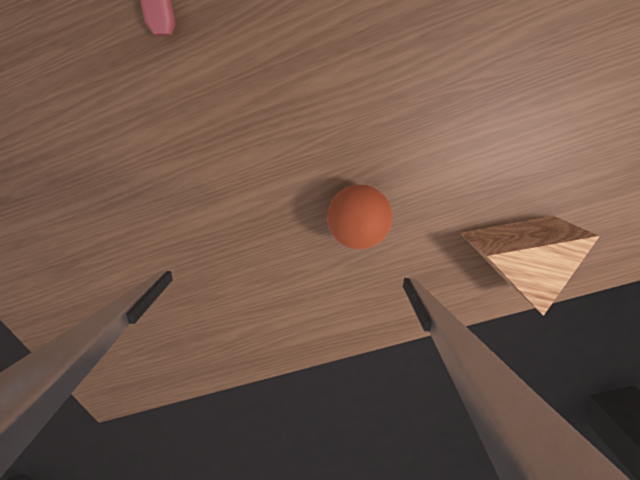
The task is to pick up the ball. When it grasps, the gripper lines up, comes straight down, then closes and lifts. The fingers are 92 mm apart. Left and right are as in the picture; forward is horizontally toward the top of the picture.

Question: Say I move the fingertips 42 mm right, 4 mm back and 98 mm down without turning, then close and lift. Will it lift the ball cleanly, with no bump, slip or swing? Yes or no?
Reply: Yes

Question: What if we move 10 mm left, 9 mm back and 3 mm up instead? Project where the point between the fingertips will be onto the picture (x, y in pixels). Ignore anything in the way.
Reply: [264, 301]

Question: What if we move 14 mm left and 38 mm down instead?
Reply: [269, 240]

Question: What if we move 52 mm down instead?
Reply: [297, 230]

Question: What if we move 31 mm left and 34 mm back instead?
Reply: [221, 344]

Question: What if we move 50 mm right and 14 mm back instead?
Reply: [408, 307]

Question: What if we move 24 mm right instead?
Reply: [347, 278]

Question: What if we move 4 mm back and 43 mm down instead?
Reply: [296, 243]

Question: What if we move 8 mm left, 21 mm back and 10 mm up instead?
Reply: [267, 337]
